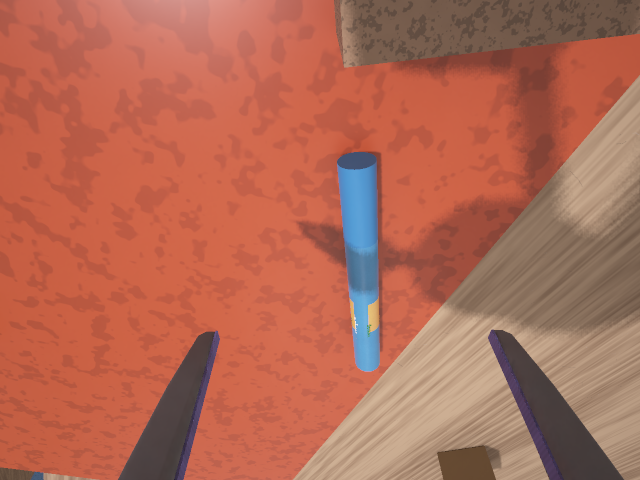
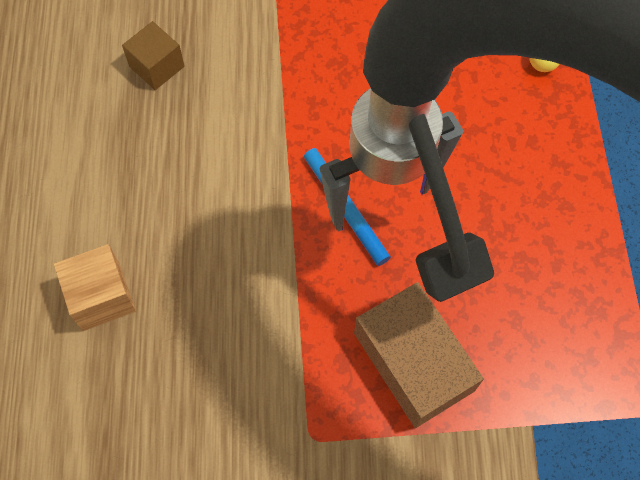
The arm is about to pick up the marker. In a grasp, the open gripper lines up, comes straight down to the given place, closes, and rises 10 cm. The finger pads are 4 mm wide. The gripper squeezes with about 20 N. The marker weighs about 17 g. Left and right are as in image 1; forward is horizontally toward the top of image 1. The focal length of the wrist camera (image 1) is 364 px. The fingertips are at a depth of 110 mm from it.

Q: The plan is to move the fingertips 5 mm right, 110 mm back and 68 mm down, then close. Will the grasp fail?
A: No
